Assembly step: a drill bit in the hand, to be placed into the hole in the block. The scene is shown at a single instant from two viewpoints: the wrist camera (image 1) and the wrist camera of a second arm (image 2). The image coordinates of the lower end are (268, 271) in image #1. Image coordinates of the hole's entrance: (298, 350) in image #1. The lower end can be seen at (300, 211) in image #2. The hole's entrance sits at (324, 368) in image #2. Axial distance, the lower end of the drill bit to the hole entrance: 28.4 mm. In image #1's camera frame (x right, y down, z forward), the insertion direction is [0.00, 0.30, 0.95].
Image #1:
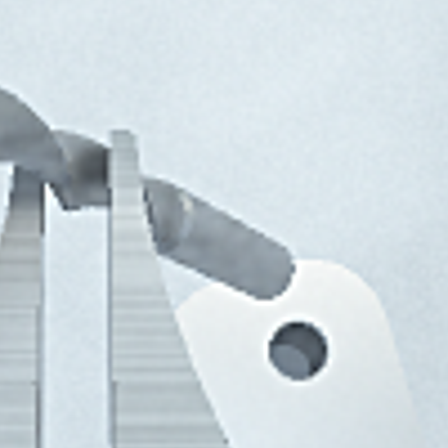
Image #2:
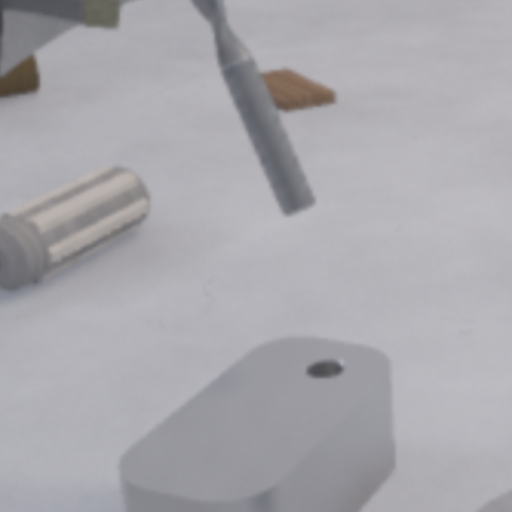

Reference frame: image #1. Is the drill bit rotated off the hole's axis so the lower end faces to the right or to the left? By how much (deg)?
Right, 26 deg

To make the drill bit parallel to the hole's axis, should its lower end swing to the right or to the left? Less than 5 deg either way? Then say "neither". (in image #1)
Left

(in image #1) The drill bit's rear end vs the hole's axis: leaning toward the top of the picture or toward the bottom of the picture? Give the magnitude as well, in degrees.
Down, 1 deg

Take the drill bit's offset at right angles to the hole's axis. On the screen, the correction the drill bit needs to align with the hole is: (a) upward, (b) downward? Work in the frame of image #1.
(b) downward

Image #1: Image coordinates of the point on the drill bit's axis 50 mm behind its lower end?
(49, 160)

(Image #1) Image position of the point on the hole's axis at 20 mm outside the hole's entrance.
(320, 319)

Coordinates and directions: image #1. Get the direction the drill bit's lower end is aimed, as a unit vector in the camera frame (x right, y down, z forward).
[0.44, 0.25, 0.86]

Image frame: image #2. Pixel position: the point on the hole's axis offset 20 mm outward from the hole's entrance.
(317, 268)

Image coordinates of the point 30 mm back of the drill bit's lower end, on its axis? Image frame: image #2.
(232, 54)

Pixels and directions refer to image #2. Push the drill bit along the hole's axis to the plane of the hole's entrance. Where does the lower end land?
(312, 351)

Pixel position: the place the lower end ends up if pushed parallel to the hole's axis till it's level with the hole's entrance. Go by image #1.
(244, 322)
